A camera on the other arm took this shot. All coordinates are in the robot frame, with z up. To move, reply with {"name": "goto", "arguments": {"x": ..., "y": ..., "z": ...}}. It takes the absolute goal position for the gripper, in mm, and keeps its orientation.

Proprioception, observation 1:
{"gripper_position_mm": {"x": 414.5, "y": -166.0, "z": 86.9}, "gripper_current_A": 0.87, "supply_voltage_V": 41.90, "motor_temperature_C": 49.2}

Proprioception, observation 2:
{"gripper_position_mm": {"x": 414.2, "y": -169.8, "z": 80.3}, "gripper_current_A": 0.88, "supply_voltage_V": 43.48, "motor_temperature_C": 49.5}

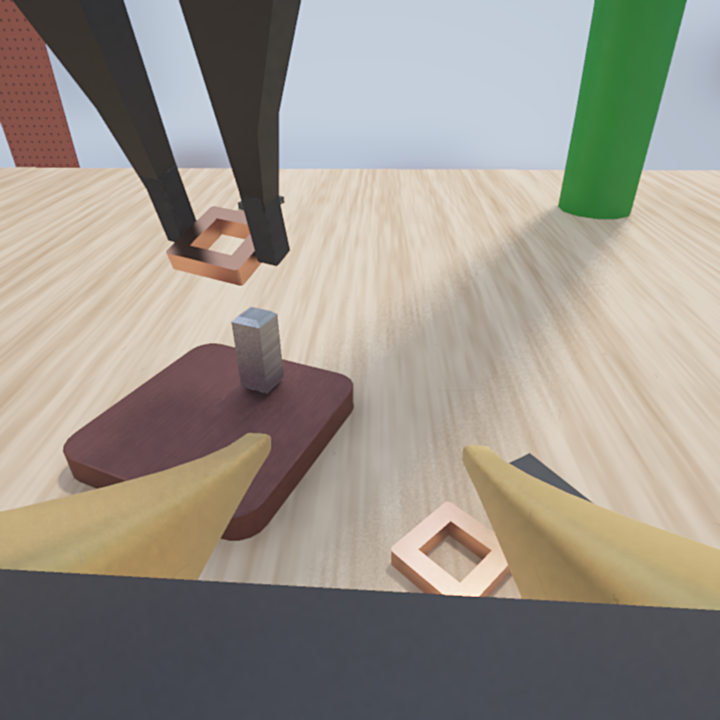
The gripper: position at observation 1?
{"x": 414.5, "y": -166.0, "z": 86.9}

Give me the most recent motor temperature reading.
49.5 C

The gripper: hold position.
{"name": "goto", "arguments": {"x": 414.2, "y": -169.8, "z": 80.3}}
